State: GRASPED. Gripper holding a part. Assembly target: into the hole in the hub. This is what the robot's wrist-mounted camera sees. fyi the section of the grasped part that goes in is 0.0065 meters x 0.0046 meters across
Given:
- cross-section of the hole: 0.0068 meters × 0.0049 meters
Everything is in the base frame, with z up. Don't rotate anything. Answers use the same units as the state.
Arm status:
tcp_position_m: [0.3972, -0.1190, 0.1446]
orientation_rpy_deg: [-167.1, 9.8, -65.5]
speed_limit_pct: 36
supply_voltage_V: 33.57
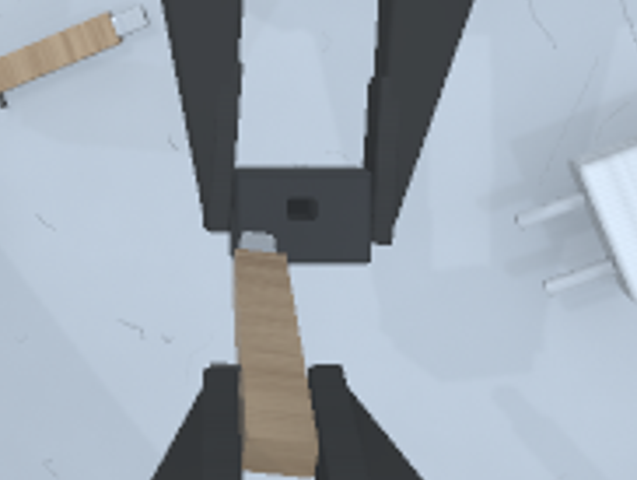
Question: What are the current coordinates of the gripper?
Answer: [0.3972, -0.1190, 0.1446]
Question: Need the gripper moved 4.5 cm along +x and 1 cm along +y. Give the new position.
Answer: [0.4422, -0.1090, 0.1446]
